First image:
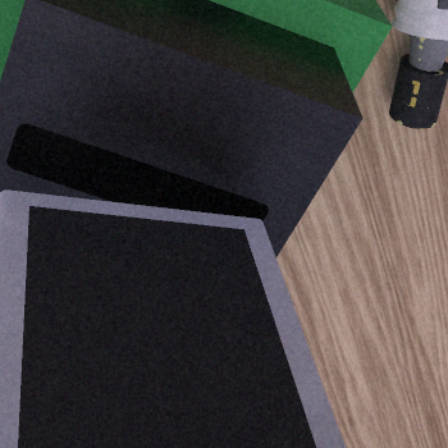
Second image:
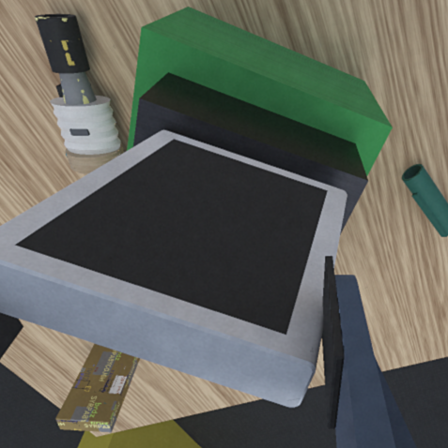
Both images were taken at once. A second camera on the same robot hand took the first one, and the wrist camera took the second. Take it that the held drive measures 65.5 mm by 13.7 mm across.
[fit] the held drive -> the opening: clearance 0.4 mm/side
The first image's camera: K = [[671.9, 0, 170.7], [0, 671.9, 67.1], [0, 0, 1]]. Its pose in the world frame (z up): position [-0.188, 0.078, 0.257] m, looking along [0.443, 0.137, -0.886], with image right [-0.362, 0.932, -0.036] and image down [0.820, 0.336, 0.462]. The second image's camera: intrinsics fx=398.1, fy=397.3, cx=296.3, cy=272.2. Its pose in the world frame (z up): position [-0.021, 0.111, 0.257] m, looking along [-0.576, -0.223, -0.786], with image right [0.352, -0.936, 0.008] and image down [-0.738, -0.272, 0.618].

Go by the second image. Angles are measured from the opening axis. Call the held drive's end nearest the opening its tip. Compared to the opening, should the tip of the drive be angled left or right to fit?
Left.
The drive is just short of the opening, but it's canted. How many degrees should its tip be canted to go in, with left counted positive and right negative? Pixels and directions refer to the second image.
+11°
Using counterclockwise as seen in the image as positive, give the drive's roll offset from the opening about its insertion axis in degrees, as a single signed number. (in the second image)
5
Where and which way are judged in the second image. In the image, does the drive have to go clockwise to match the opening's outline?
Yes.
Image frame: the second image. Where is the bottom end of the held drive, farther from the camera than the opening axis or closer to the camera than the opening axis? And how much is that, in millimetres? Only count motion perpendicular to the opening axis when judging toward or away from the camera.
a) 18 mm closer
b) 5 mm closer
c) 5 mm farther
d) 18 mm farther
b
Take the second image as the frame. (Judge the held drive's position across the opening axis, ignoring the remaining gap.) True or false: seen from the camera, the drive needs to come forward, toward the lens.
False
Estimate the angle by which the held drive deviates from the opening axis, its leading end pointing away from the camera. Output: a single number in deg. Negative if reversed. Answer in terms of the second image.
1
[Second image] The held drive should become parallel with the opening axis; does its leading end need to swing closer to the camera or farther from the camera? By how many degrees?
closer, 1°
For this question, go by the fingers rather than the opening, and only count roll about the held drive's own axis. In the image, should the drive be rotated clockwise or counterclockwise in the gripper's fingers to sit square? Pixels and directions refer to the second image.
counterclockwise
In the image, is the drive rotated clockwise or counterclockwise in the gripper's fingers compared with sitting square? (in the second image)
clockwise
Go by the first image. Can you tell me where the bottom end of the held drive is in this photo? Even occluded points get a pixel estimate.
[132, 224]
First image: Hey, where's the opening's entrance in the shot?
[139, 186]
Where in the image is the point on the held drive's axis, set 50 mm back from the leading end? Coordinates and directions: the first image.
[158, 421]
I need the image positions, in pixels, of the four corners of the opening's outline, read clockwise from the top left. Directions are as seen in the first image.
[19, 120], [271, 206], [248, 246], [4, 166]
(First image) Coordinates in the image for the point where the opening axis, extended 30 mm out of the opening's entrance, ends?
[128, 274]
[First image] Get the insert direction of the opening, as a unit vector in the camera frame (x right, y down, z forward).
[0.04, -0.46, 0.89]
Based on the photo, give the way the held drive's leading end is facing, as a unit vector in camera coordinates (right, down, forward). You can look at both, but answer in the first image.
[-0.15, -0.51, 0.85]
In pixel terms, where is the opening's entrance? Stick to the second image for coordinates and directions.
[250, 182]
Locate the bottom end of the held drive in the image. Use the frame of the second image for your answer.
[250, 178]
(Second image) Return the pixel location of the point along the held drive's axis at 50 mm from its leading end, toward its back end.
[194, 254]
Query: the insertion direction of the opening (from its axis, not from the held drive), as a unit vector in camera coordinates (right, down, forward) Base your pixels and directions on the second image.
[-0.01, -0.62, 0.79]
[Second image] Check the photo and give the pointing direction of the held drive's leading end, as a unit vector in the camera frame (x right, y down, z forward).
[0.17, -0.56, 0.81]
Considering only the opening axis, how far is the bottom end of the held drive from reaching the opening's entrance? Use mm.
8 mm
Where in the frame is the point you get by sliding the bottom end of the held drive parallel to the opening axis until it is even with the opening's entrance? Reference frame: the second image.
[252, 168]
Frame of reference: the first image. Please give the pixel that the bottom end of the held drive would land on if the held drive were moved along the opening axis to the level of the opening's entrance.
[135, 202]
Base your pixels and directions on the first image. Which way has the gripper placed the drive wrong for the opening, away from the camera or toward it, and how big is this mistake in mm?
Away from the camera, 5 mm.
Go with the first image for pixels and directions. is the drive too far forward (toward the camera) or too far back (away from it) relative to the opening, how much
too far back, 5 mm
